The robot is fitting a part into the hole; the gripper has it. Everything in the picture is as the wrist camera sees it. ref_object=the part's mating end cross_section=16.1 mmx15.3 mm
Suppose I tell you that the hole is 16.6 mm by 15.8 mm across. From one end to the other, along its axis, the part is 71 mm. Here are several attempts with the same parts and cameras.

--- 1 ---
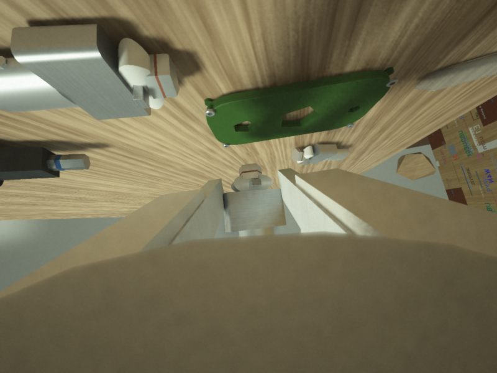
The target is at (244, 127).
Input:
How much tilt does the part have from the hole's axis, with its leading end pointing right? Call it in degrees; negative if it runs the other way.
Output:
2
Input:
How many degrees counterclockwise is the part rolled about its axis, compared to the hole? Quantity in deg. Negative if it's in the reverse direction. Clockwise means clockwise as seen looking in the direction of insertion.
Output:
-18
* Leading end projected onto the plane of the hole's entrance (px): (243, 128)
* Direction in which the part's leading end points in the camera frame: [-0.11, -0.98, 0.18]

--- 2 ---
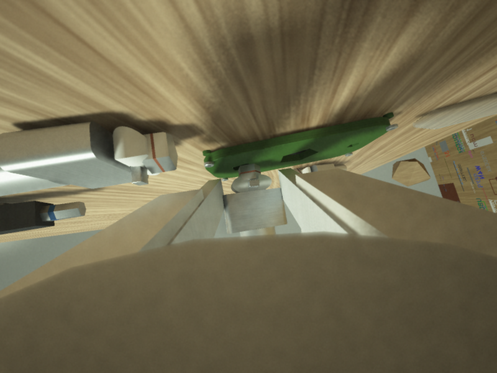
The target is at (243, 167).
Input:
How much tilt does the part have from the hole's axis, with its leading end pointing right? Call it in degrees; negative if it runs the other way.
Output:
3
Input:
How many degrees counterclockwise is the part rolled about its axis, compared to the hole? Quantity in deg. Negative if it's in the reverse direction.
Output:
-13
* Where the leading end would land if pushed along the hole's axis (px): (248, 166)
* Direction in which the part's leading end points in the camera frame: [-0.14, -0.98, 0.16]

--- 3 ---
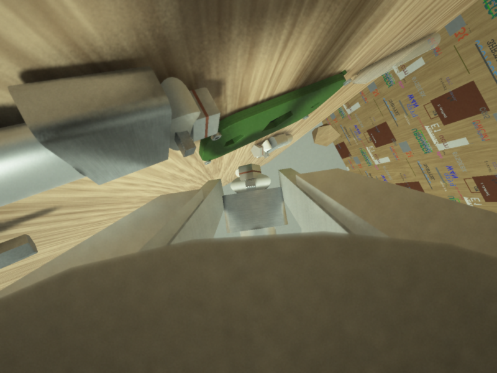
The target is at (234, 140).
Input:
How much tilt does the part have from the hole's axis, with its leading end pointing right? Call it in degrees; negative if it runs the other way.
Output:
19
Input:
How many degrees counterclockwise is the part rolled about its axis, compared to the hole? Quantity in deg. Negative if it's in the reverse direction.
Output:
19
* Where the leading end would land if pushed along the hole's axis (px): (234, 141)
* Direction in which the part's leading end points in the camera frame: [-0.14, -0.98, 0.16]

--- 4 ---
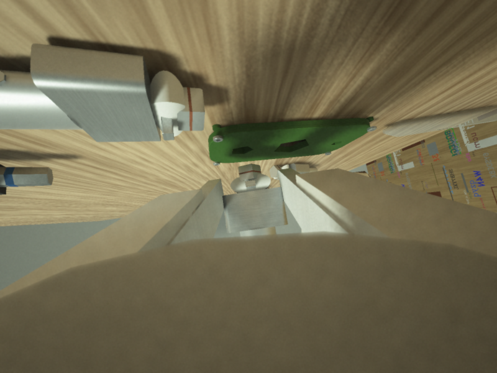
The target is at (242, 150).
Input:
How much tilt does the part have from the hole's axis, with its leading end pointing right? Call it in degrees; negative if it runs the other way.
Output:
0
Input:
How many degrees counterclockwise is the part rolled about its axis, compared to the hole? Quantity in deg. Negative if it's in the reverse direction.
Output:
13
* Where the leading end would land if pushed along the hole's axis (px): (245, 148)
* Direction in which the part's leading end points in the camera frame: [-0.14, -0.98, 0.16]

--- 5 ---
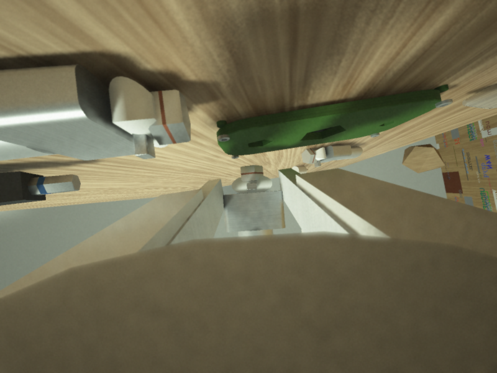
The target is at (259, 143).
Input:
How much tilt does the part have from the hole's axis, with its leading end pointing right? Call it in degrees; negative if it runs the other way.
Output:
4
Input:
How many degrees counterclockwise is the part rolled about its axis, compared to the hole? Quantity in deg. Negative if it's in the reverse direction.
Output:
0
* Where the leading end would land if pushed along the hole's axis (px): (248, 150)
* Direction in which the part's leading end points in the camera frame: [-0.08, -1.00, 0.04]

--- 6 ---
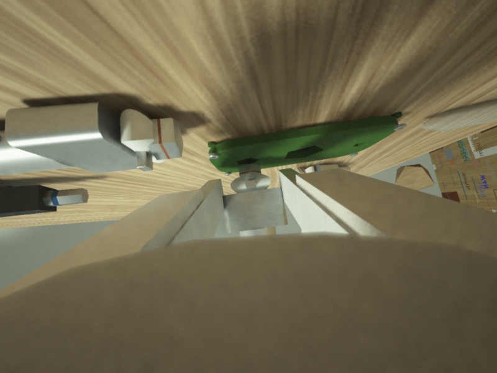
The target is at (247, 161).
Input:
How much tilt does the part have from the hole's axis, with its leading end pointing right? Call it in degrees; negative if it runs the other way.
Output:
0
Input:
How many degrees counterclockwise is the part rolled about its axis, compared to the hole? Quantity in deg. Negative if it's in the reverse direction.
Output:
0
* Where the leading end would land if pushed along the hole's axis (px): (247, 161)
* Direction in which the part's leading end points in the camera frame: [-0.14, -0.98, 0.16]

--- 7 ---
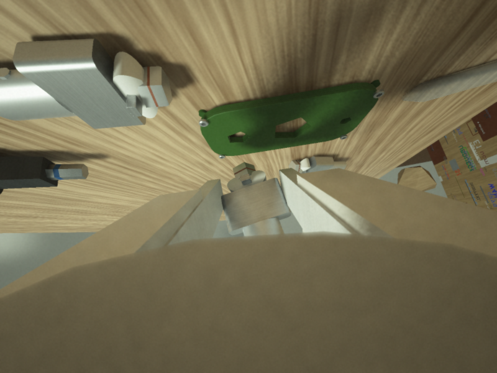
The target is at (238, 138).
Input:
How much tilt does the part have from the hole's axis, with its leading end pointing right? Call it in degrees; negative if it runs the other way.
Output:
-9
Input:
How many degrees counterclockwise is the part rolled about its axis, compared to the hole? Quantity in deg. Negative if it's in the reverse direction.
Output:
3
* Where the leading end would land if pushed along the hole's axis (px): (239, 140)
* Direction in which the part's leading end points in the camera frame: [-0.28, -0.85, 0.44]

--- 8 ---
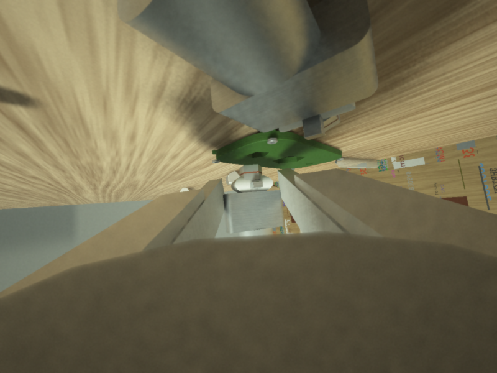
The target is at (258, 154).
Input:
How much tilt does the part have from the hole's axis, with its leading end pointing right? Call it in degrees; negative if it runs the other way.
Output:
0
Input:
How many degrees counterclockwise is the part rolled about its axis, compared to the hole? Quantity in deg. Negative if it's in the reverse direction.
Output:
27
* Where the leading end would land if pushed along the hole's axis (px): (249, 154)
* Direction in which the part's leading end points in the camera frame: [-0.09, -0.99, 0.10]
